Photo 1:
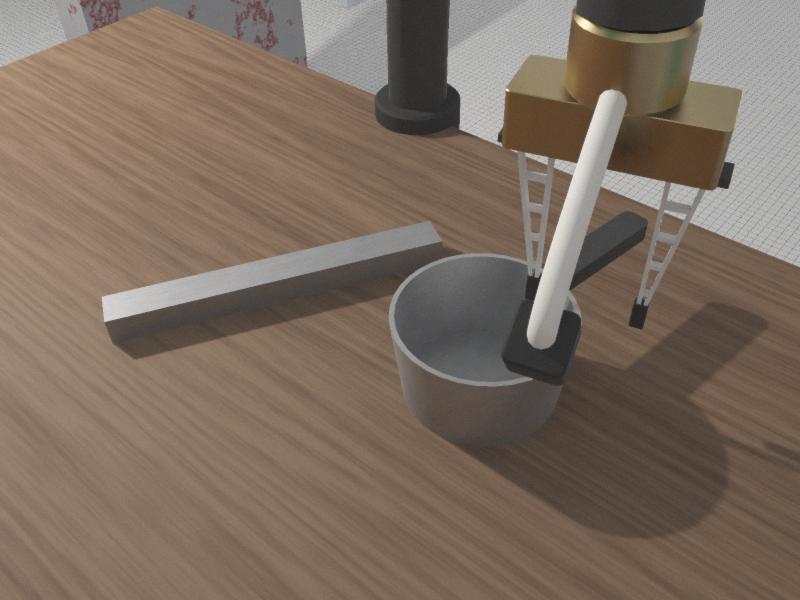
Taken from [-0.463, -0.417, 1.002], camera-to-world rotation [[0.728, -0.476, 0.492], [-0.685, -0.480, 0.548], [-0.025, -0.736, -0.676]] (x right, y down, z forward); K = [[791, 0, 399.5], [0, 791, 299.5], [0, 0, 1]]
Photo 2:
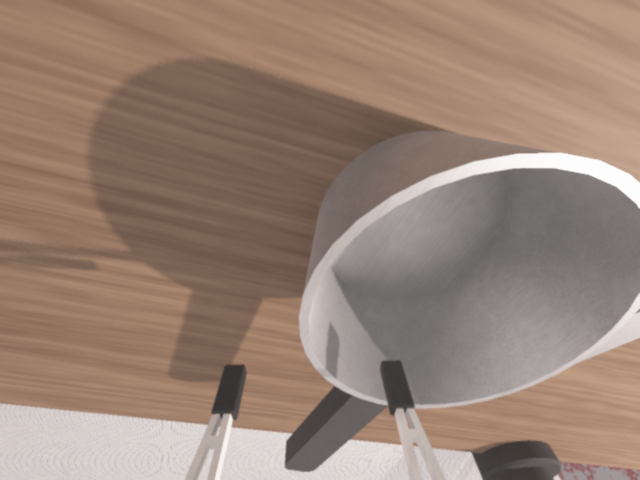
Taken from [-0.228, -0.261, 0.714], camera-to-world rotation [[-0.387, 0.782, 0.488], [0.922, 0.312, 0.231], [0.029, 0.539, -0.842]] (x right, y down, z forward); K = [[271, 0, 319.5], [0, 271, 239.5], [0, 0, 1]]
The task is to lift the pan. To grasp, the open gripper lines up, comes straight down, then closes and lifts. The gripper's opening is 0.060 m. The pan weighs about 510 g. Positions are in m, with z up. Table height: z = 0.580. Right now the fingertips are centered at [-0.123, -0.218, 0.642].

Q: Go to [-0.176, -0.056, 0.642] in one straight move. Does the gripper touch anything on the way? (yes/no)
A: yes
